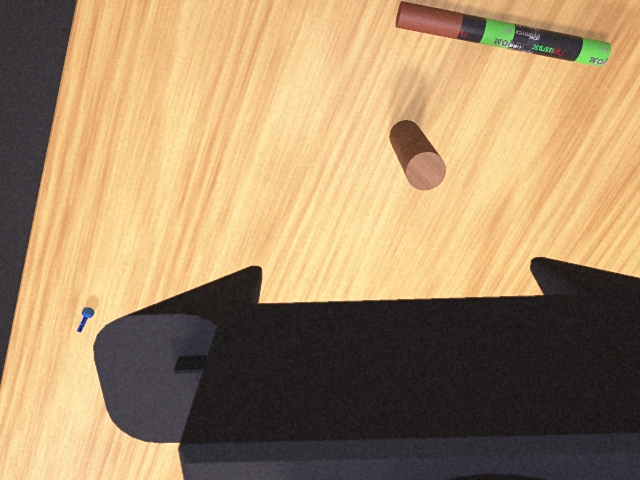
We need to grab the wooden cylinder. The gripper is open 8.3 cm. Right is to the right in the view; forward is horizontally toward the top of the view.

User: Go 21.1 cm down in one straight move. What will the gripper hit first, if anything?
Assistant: The wooden cylinder
